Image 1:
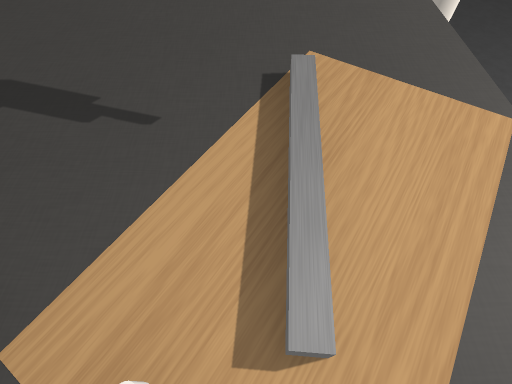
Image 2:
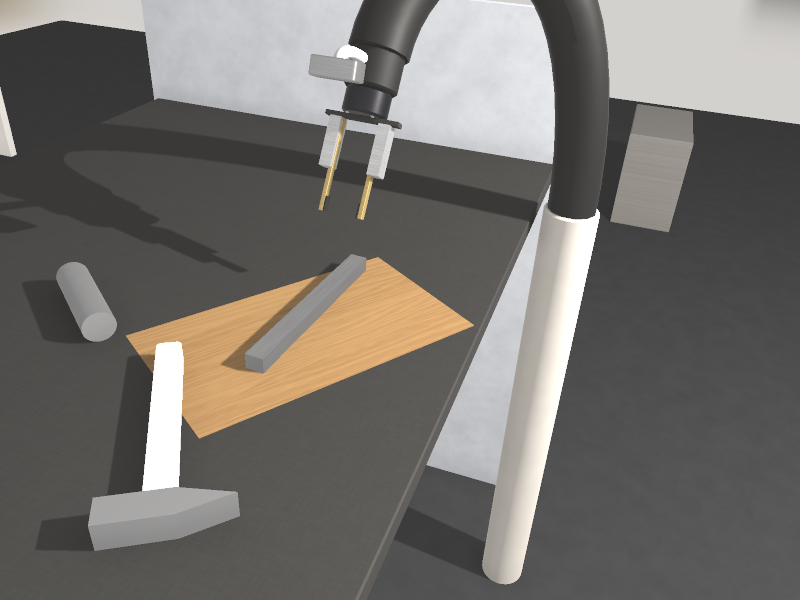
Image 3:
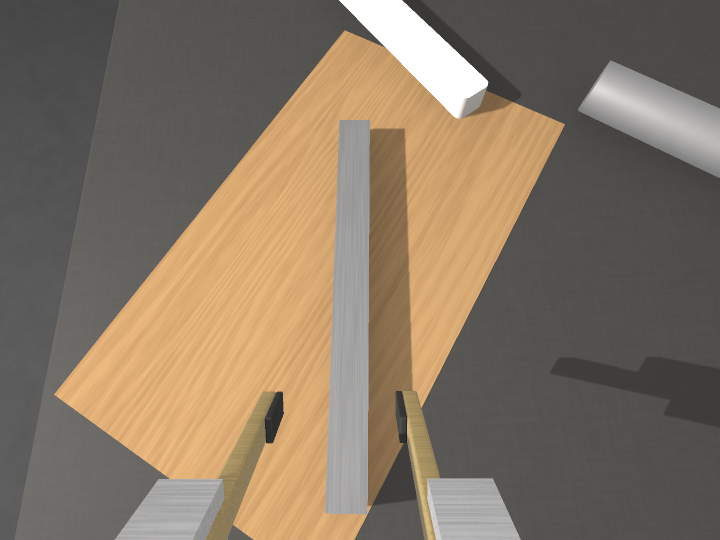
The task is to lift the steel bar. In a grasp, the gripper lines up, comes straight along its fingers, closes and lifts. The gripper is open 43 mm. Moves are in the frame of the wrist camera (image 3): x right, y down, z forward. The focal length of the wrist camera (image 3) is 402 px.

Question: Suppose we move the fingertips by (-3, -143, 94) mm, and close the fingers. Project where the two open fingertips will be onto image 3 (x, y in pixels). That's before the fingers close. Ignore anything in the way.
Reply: (308, 121) and (377, 121)

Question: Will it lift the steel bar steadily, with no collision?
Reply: No.

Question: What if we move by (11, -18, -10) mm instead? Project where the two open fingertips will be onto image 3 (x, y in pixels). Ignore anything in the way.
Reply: (308, 361) and (428, 360)

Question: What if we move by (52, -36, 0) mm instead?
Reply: (420, 309) and (532, 309)

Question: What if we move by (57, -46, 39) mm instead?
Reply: (418, 280) and (507, 280)

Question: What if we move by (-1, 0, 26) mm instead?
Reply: (292, 383) and (388, 383)
